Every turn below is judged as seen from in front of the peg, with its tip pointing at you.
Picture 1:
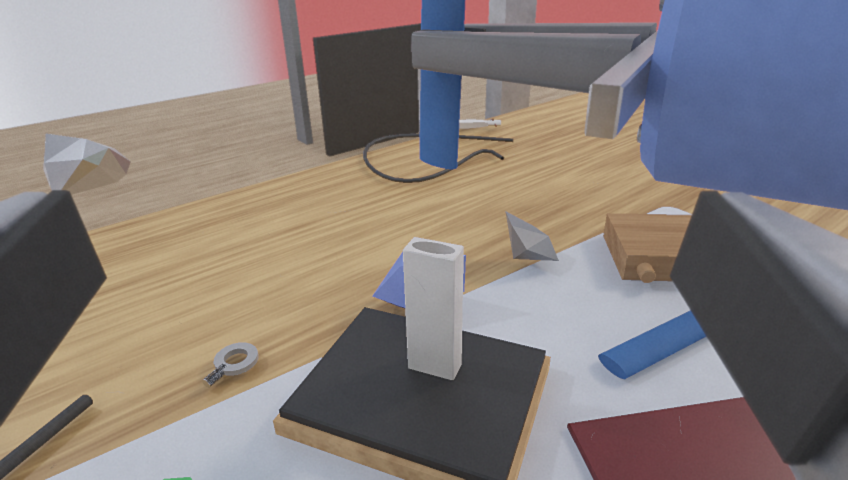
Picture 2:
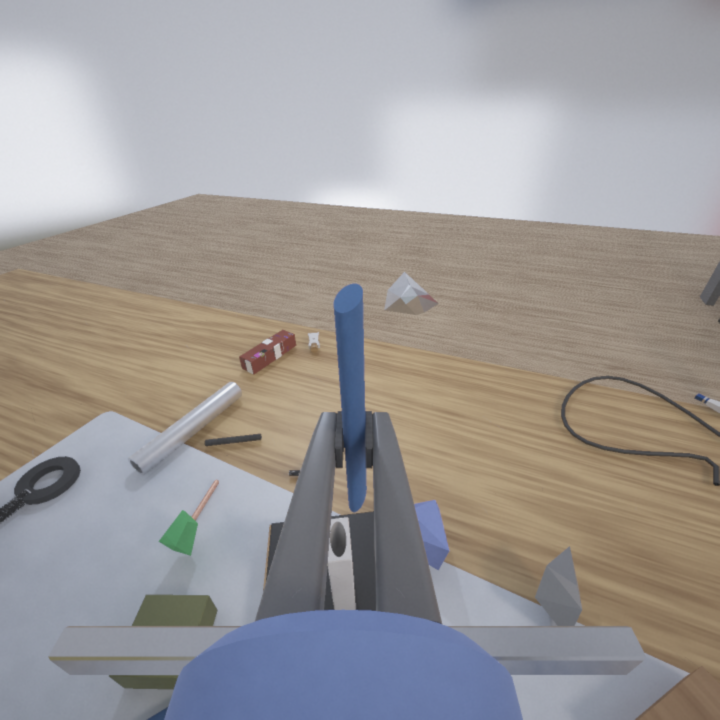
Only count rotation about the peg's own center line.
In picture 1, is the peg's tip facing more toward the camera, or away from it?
Away
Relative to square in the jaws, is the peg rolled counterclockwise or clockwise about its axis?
Counterclockwise
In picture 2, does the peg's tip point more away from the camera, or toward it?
Away
